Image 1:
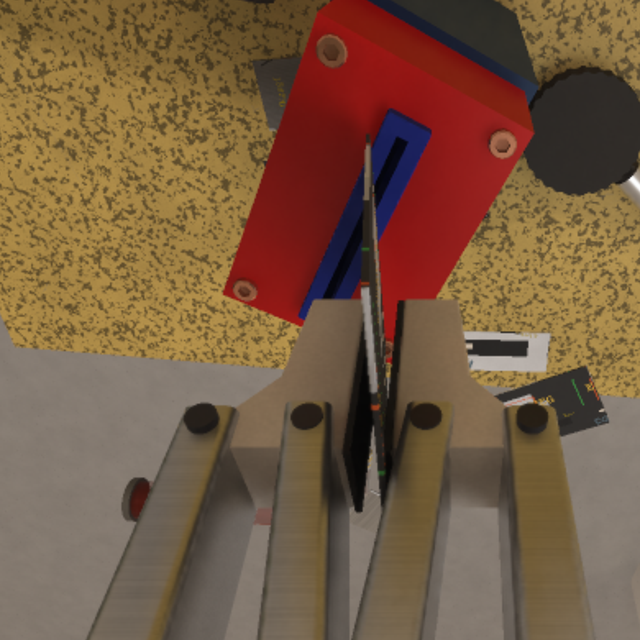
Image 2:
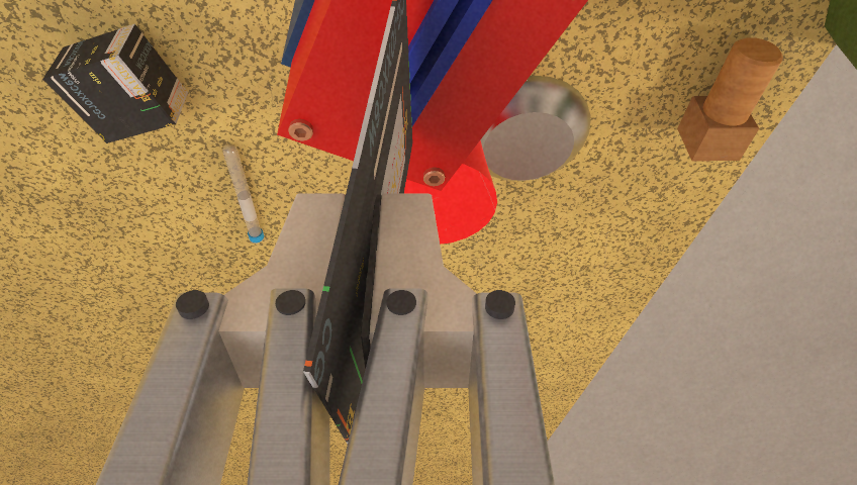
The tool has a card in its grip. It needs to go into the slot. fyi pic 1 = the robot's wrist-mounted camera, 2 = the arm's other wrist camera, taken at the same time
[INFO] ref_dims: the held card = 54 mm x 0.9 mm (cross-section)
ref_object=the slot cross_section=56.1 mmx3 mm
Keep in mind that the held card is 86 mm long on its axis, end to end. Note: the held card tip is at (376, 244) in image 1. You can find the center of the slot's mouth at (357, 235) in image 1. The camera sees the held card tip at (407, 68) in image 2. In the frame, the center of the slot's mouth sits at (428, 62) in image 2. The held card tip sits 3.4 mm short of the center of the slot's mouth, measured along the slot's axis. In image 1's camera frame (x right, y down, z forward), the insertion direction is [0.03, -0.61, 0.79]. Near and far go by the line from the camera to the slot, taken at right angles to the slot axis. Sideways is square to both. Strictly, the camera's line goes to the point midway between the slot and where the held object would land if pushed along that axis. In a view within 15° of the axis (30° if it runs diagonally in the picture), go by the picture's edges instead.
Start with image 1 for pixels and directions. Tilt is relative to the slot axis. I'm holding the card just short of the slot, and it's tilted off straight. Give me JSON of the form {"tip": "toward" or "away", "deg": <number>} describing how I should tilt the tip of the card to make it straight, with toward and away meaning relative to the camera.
{"tip": "toward", "deg": 9}
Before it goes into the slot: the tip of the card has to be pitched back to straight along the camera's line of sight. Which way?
Toward the lens
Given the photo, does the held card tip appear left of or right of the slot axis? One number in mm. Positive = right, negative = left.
5
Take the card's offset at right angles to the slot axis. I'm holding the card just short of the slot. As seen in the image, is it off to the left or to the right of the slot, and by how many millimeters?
To the right, 5 mm
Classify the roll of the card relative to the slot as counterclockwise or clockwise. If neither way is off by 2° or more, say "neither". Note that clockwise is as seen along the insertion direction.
Counterclockwise
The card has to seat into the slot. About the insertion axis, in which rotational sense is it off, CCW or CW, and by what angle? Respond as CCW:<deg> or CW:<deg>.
CCW:28
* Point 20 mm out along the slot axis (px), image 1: (344, 275)
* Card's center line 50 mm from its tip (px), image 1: (378, 341)
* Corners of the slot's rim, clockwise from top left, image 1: (396, 135), (408, 142), (325, 317), (315, 313)
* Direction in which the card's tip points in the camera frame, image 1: [-0.12, -0.51, 0.85]
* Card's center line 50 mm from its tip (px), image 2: (373, 242)
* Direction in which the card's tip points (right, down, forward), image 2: [0.12, -0.85, 0.51]
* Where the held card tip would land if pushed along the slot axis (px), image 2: (407, 60)
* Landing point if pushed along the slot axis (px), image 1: (378, 238)
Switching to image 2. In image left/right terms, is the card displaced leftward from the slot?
Yes
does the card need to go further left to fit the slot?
no
